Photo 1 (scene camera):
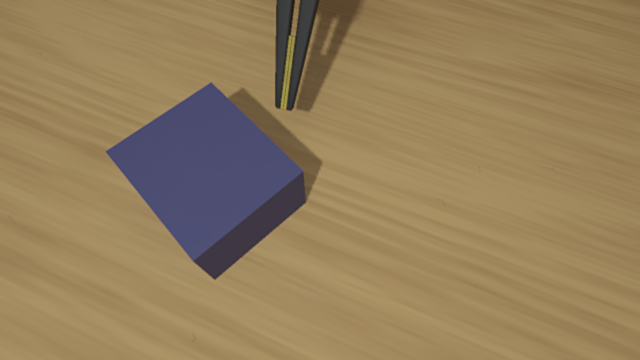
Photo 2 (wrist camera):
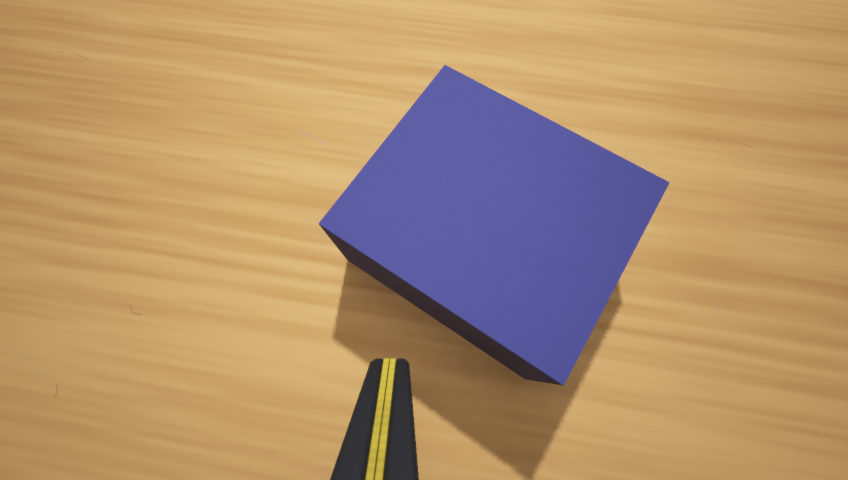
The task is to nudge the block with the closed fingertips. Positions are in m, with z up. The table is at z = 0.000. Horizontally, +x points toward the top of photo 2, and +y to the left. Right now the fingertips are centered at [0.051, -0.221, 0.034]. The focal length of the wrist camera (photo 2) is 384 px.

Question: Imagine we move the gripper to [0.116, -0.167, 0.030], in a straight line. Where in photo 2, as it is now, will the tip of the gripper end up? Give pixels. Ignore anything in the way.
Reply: [227, 148]

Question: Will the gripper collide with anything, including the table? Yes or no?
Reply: No
